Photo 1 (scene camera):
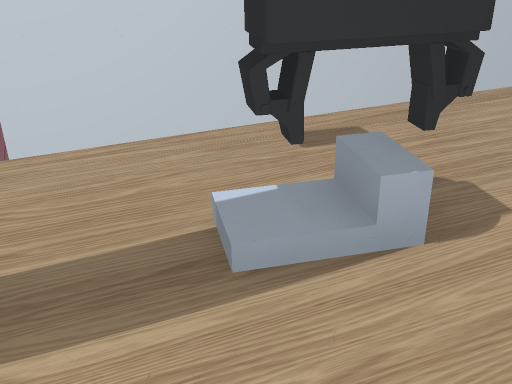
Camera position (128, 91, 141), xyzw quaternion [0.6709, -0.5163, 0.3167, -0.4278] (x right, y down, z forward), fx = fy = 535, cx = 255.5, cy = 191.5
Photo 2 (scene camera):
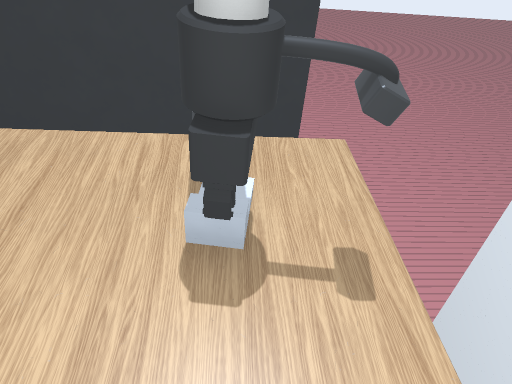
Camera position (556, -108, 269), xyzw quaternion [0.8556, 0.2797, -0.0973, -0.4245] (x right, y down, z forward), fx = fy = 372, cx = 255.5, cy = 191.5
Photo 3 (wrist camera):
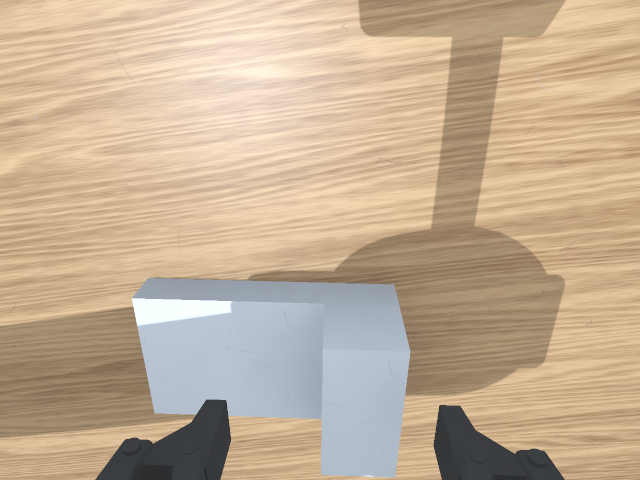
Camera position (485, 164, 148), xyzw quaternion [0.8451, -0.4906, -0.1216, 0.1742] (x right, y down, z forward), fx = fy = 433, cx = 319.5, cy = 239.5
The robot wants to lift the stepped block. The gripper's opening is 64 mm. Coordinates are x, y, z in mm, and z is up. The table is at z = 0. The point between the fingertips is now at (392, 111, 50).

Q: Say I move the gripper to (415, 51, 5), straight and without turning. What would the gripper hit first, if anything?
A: The stepped block

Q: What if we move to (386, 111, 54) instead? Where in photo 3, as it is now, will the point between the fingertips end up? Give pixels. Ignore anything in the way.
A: (321, 446)

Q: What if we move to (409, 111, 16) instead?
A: (356, 320)

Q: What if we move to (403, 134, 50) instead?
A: (284, 368)
